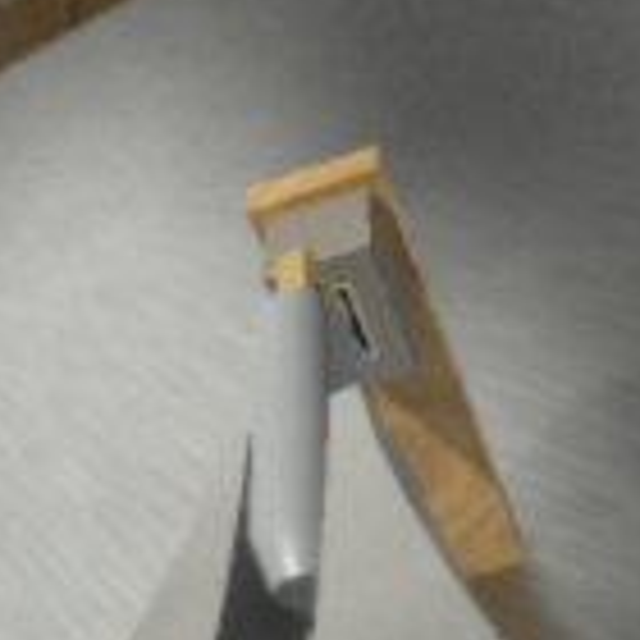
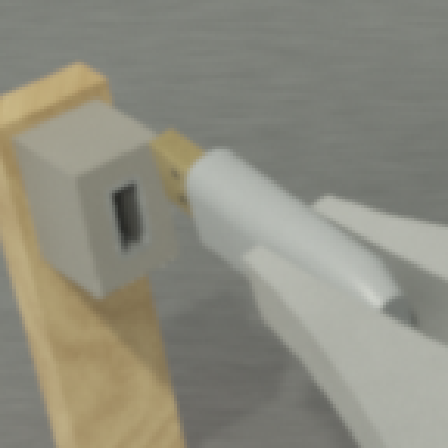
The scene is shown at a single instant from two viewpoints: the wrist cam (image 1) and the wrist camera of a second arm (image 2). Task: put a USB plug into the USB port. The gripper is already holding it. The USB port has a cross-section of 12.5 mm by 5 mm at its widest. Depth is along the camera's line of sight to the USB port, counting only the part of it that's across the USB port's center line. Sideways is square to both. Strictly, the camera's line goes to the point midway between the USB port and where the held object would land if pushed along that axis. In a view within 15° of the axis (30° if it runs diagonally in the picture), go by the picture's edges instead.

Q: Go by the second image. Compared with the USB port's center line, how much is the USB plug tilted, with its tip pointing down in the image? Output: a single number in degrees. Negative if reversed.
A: -4
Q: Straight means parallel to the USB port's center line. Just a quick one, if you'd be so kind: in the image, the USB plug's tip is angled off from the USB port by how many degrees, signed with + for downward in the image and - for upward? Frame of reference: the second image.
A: -4°
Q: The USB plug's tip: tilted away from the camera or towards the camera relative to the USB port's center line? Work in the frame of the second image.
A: towards
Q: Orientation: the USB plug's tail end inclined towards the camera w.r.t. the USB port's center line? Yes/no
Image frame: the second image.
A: no
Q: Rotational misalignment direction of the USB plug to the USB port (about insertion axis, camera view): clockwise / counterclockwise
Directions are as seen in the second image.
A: counterclockwise
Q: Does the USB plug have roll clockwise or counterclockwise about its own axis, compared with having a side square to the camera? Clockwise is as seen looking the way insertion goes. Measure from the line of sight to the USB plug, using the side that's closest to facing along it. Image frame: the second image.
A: clockwise
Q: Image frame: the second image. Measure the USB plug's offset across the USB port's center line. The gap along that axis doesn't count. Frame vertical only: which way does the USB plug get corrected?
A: Toward the bottom
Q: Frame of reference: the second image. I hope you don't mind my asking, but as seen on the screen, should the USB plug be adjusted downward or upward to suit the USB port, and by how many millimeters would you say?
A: Downward, 10.9 mm
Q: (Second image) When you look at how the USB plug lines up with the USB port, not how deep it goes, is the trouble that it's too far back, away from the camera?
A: No
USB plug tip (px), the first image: x=313, y=284
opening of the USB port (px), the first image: x=343, y=326
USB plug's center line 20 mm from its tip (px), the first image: x=316, y=384
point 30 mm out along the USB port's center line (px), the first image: x=344, y=454
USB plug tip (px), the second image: x=168, y=162
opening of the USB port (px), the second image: x=129, y=218
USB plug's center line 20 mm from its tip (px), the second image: x=248, y=221
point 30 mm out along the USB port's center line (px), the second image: x=240, y=290
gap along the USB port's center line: 13.5 mm
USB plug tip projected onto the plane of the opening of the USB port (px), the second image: x=118, y=132
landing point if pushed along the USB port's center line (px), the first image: x=314, y=235
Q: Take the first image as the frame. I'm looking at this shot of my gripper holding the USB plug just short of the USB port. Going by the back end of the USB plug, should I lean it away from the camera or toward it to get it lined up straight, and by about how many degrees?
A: Toward the camera, 6°
